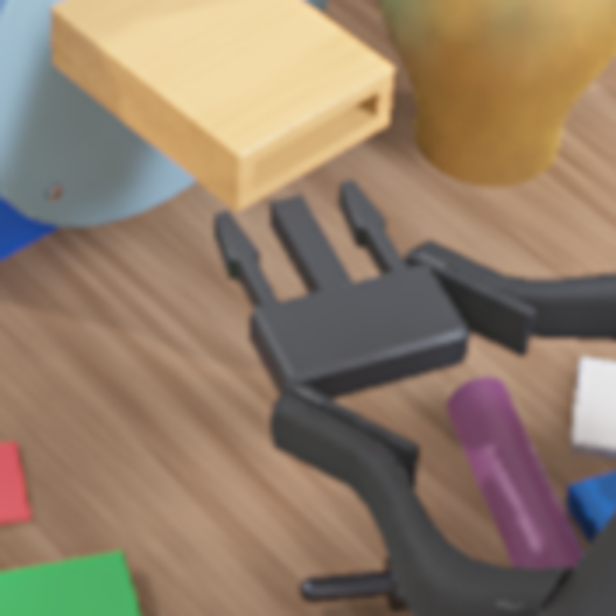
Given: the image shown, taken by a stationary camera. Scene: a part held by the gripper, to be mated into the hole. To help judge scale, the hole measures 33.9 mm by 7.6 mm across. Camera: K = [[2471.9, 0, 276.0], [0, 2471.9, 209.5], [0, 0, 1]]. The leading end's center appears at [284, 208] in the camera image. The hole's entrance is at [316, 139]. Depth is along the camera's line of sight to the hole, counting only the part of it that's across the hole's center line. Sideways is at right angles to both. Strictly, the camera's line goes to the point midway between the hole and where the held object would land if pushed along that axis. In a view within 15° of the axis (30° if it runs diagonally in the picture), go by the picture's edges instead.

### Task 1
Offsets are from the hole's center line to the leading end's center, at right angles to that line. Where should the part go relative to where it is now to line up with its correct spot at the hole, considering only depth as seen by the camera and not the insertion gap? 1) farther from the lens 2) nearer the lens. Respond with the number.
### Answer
1
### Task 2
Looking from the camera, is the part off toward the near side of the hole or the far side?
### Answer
Near side
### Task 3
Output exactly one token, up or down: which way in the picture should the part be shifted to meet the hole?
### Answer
up
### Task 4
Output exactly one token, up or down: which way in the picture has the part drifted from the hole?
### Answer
down
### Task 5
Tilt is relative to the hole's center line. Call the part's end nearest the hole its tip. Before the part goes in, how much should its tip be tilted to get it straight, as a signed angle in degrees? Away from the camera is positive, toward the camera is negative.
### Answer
-13°
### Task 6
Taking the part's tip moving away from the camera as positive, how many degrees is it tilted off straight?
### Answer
13°
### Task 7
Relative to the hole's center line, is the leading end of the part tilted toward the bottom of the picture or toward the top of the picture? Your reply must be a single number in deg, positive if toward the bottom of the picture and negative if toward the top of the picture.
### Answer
-16
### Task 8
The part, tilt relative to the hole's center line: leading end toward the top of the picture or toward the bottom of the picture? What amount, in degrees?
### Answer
Up, 16°
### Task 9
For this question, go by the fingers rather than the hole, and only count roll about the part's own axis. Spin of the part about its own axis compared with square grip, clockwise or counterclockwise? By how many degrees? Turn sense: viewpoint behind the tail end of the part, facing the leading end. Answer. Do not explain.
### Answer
0°
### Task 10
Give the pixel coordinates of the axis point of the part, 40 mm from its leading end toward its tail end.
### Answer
[365, 348]
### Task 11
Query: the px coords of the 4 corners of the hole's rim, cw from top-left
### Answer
[253, 162], [379, 90], [377, 118], [252, 191]
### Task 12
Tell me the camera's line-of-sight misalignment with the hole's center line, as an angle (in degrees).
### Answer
58°
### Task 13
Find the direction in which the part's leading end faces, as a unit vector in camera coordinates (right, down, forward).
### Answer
[-0.37, -0.65, 0.66]
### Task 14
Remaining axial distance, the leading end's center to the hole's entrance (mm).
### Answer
7 mm
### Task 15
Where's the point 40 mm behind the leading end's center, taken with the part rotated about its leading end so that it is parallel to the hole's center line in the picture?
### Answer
[427, 322]
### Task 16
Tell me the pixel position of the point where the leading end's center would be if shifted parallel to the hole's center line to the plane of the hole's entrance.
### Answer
[260, 189]
